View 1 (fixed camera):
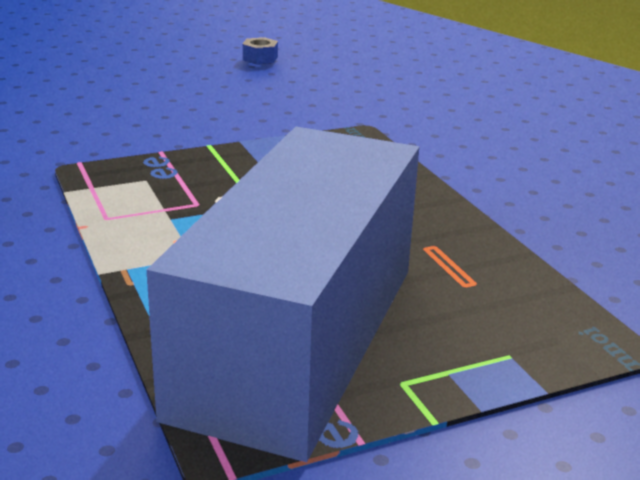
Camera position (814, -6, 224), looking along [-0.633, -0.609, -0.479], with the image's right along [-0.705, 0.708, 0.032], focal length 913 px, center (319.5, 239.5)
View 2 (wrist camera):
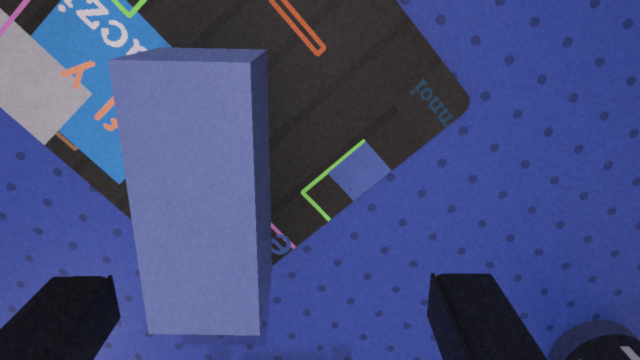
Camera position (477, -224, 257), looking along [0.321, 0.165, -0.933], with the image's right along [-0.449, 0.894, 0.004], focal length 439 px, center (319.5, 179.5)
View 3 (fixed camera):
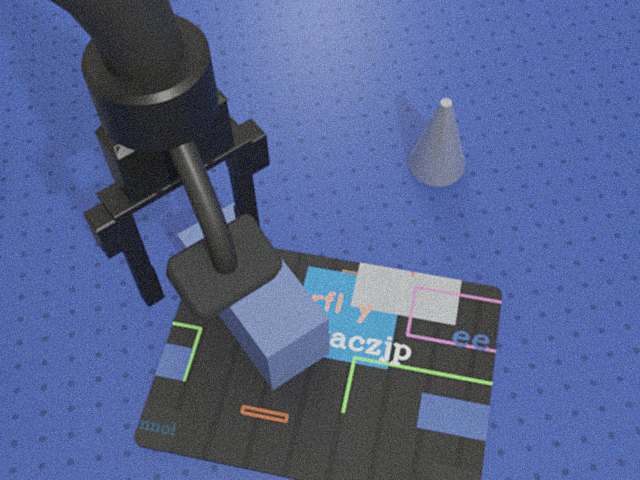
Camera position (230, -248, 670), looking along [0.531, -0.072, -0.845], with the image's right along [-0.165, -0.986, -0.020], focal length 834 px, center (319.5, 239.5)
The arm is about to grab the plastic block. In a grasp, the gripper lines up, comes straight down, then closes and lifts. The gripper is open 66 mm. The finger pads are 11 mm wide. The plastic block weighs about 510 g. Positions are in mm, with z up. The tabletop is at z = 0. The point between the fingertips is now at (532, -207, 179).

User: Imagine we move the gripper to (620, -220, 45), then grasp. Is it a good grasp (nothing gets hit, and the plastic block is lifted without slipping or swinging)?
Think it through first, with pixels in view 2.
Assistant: Open fingertips: (148, 260) and (267, 259)
Their height above the table: 45 mm
Way in: clear.
The fingers overlap it by 21 mm from their tips.
Width at the pads: 59 mm
Once gripped, the pads press on it head-on.
Weight: about 510 g
Center of mass: (209, 188), 38 mm horizontally from the middle of where it's gripped
The pads can hold that.
Answer: Yes.

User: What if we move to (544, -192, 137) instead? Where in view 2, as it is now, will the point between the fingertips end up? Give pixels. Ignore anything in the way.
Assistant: (312, 262)

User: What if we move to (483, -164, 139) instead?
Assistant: (501, 134)
